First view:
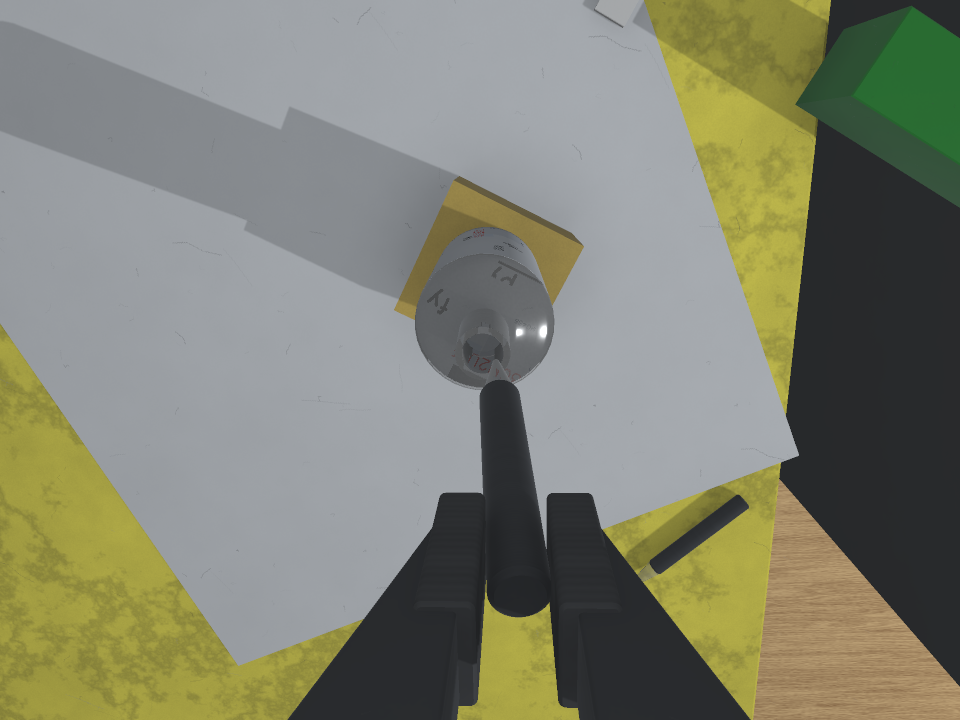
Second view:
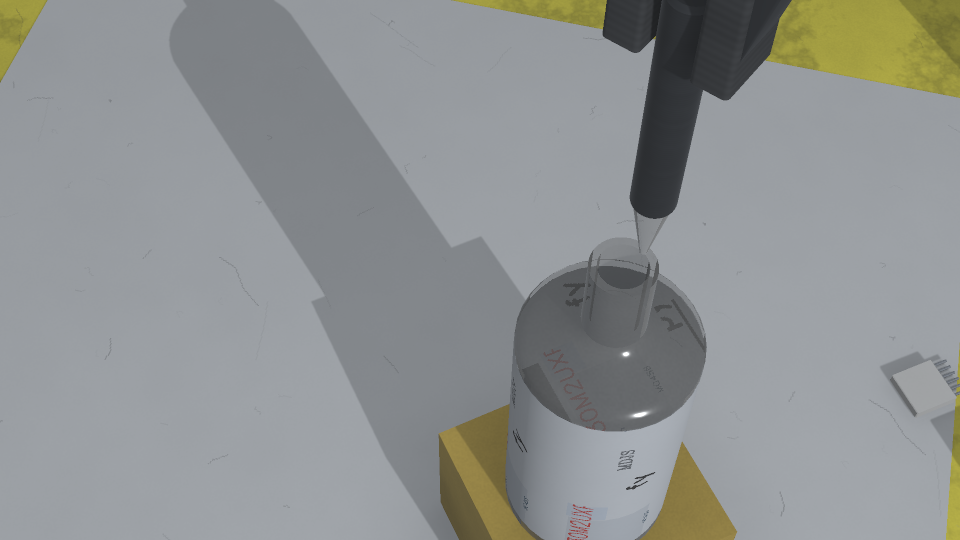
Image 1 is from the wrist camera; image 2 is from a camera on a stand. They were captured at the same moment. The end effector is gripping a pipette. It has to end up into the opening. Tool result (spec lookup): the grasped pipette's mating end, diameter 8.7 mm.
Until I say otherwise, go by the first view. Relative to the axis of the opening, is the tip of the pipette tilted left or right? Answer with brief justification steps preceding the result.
Tip at x=495, y=361
50 mm back along its center line: x=505, y=456
If it were straight, that would be at x=496, y=438
The difference has a component of 10.2 px right
At about 4.92 px/mm, that's 10.2 / 4.92 = 2.1 mm
Its back end leans asin(2.1 / 50) = 2° that way, so its tip points left
=> left

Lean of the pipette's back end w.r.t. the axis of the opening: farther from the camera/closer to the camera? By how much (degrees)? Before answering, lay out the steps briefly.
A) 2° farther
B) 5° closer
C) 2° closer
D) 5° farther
Tip at x=495, y=361
50 mm back along its center line: x=505, y=456
If it were straight, that would be at x=496, y=438
The difference has a component of 18.7 px farther from the camera
At about 4.48 px/mm, that's 18.7 / 4.48 = 4.2 mm
Its back end leans asin(4.2 / 50) = 5° that way, so its tip points closer to the camera
=> D

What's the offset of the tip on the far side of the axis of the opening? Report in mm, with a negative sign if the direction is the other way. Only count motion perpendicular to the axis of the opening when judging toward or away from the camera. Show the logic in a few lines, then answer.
The first view: tip at x=495, y=361, opening at x=482, y=353
The second view: tip at x=643, y=251, opening at x=623, y=266
Let g be the gap along the axis, d the offset away from the first view's camera, and s the offset to the right in the first view
s ≈ 3.8 mm
In the first view it looks 2.0 mm out along the axis: 0.3 g + 0.95 d - 0.03 s = 2.0
In the second view it looks 4.1 mm out along the axis: 0.56 g - 0.73 d - 0.39 s = 4.1
Solving: g = 9.1 mm, d = -0.7 mm
=> -0.7

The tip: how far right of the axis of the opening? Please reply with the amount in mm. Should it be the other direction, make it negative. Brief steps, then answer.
Tip at x=495, y=361, opening at x=482, y=353
Gap along the axis ≈ 9.2 mm
Pushed straight in, it lands at x=495, y=352
Its miss has a component of 13.2 px right
Scale that way ≈ 3.46 px/mm
Offset = 13.2 / 3.46 = 3.8 mm
=> 3.8
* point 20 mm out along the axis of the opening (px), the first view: x=481, y=376
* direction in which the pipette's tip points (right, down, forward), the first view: [-0.02, -0.39, 0.92]
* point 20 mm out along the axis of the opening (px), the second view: x=632, y=215
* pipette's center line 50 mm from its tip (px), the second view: x=668, y=123
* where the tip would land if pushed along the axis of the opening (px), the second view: x=638, y=273
